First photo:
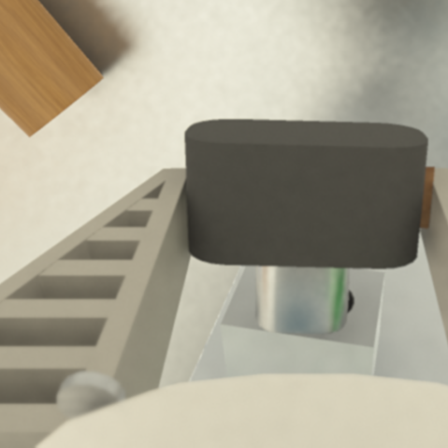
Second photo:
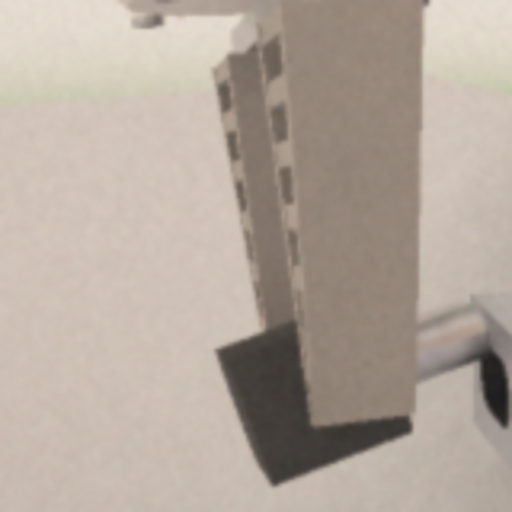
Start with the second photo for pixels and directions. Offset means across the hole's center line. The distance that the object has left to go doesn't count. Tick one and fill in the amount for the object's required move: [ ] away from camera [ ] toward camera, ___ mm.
Away from camera, 1.6 mm
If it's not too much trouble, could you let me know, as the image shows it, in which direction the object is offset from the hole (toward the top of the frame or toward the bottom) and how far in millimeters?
Toward the top of the frame, 8.8 mm
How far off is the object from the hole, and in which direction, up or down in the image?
8.8 mm up
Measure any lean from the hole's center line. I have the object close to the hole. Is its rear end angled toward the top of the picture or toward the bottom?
Bottom
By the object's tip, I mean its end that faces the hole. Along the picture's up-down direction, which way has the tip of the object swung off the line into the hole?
Upward
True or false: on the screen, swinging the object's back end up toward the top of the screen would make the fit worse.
False
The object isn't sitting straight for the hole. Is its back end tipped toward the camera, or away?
Away
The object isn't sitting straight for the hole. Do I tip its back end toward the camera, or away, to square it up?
Toward
